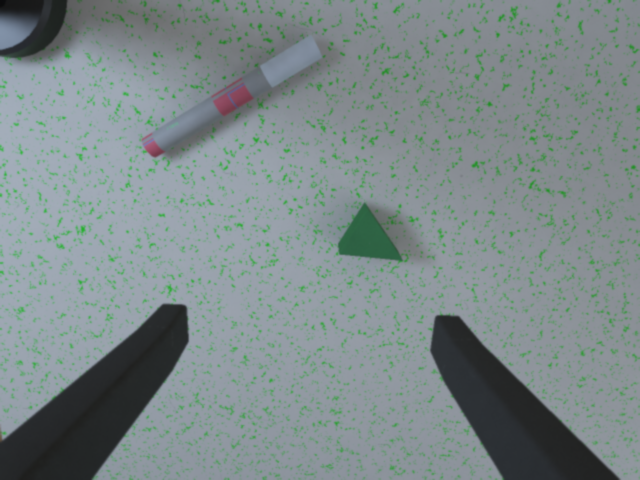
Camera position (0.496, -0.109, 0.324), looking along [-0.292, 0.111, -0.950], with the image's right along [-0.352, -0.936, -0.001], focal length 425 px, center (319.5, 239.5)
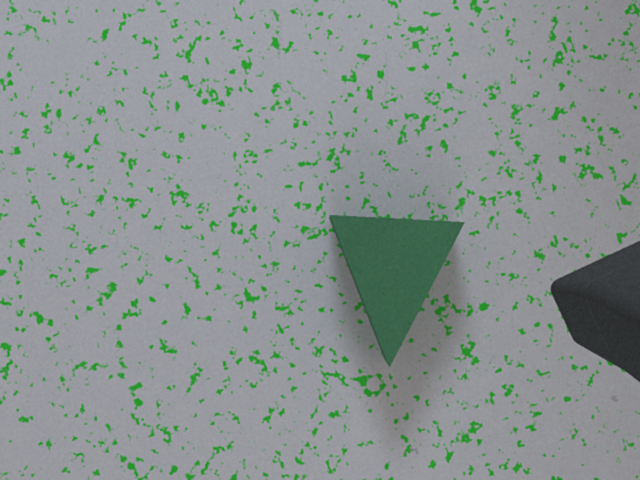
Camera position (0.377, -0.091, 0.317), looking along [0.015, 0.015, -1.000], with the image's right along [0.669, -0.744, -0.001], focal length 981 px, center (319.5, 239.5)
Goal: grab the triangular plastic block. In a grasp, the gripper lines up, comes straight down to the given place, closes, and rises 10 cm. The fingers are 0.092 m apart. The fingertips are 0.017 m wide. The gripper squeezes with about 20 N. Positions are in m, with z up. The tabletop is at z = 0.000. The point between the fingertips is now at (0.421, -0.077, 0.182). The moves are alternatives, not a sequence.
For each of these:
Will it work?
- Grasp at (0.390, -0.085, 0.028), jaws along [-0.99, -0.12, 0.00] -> No
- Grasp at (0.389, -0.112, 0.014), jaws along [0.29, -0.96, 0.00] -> Yes
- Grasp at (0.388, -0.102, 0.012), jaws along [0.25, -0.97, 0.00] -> Yes
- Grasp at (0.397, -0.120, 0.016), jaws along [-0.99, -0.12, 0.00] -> Yes
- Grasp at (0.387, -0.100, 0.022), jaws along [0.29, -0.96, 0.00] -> Yes
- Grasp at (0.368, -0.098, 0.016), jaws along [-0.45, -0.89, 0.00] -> No
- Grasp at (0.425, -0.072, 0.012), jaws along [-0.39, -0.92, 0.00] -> No
